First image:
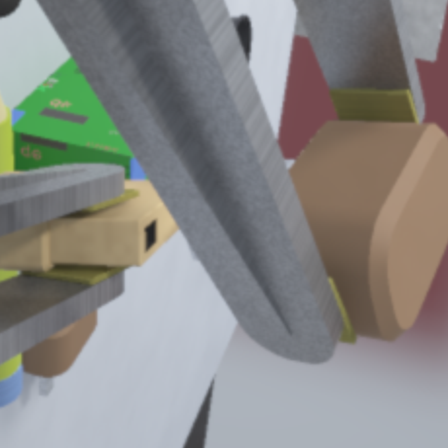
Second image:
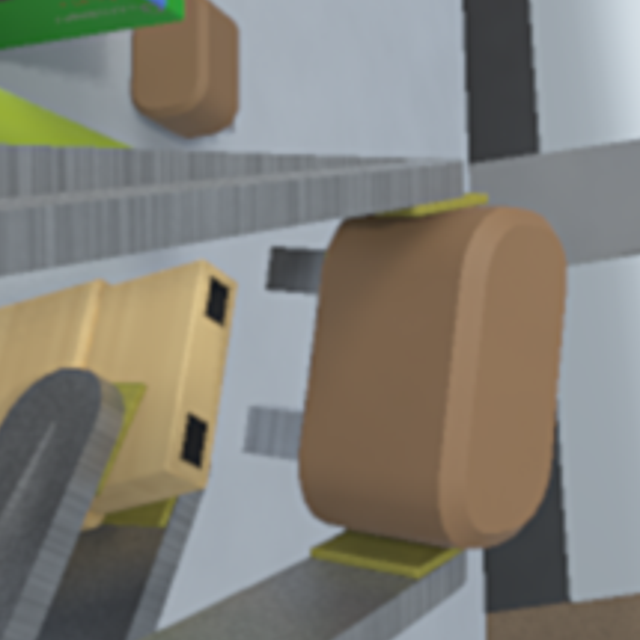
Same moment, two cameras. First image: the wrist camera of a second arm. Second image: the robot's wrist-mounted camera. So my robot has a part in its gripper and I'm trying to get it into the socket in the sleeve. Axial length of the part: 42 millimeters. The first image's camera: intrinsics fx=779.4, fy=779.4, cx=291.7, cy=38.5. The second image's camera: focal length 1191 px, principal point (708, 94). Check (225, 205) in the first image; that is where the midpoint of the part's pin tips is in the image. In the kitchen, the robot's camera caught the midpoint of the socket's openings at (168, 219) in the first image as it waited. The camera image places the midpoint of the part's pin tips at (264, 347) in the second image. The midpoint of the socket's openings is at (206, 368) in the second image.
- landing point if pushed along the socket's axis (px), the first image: (166, 203)
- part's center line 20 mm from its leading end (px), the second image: (379, 359)
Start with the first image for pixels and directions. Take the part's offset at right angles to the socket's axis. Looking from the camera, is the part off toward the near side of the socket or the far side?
Near side
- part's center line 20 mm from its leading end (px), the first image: (314, 214)
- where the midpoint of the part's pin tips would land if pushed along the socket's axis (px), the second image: (188, 367)
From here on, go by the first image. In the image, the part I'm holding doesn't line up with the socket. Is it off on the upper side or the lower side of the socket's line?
upper
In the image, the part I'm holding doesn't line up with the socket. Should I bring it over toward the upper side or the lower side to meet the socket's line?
lower
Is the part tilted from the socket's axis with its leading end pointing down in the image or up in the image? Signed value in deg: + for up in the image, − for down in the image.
4
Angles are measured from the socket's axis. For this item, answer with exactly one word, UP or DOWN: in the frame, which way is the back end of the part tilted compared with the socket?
DOWN
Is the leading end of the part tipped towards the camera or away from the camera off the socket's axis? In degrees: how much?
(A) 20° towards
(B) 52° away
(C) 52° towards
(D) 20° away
D
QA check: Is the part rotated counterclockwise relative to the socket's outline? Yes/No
Yes
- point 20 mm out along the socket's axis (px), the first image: (264, 222)
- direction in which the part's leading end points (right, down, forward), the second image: [-0.92, 0.00, 0.40]
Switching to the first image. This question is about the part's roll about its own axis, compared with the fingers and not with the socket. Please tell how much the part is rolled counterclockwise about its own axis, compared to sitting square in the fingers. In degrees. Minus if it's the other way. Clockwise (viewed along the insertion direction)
-11
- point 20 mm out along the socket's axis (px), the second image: (328, 335)
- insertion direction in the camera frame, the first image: [-0.99, 0.01, 0.15]
